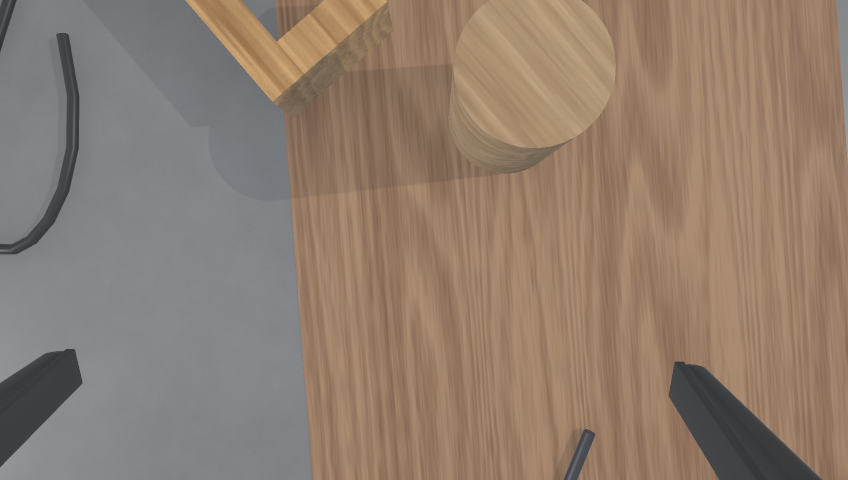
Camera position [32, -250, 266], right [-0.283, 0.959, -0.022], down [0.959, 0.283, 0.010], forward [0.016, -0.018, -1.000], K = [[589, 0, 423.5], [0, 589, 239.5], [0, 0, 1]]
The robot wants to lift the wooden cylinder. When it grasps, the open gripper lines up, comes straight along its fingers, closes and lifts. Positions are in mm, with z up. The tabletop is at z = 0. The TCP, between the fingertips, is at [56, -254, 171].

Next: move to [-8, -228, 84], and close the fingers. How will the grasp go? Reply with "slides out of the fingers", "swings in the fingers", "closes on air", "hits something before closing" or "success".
closes on air
